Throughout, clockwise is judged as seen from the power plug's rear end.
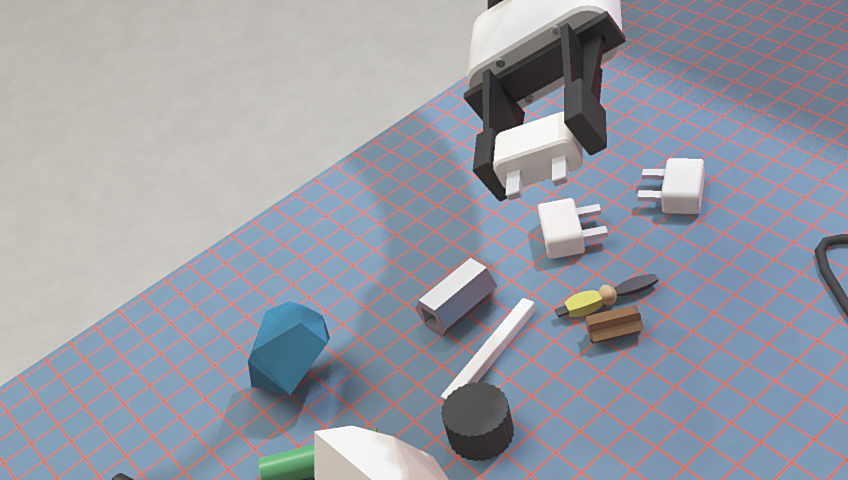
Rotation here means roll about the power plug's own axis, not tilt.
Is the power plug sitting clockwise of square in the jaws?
No
